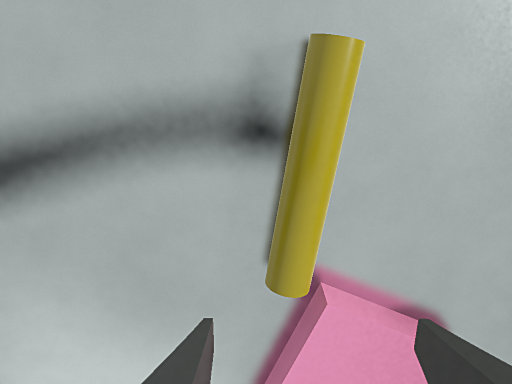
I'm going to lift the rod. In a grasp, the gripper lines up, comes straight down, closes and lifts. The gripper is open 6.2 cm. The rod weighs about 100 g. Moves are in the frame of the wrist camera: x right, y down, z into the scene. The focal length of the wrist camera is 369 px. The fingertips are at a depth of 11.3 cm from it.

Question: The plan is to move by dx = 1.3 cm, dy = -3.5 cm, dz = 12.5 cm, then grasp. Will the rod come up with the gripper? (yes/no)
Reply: yes
